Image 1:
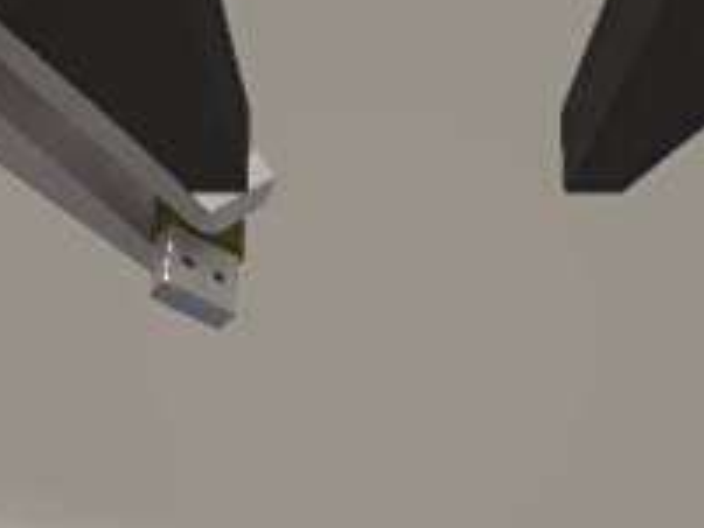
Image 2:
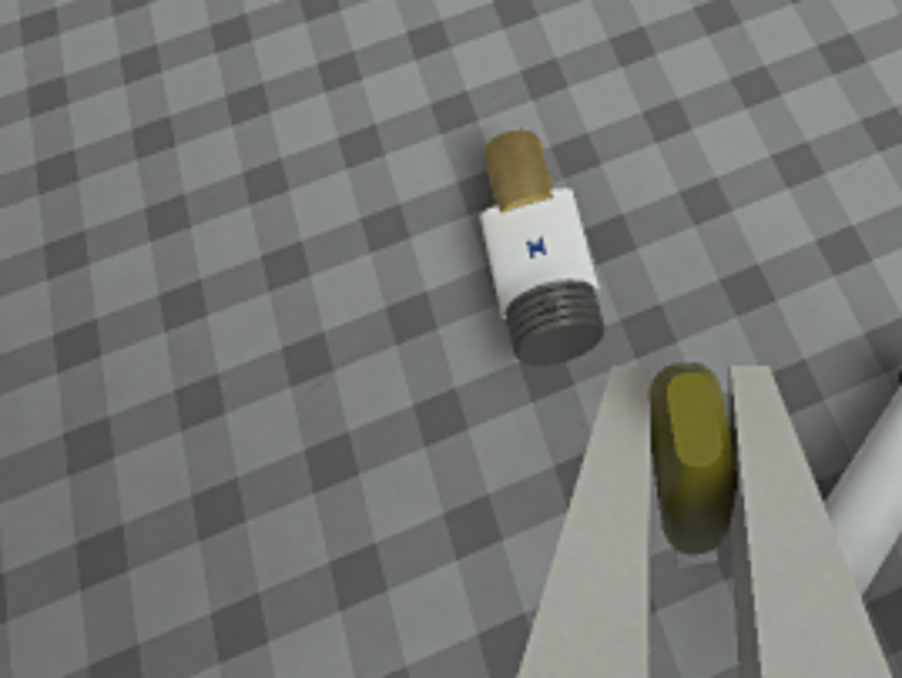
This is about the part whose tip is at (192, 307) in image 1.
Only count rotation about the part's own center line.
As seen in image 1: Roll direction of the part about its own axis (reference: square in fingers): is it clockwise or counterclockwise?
Clockwise
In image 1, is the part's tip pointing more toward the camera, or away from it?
Toward
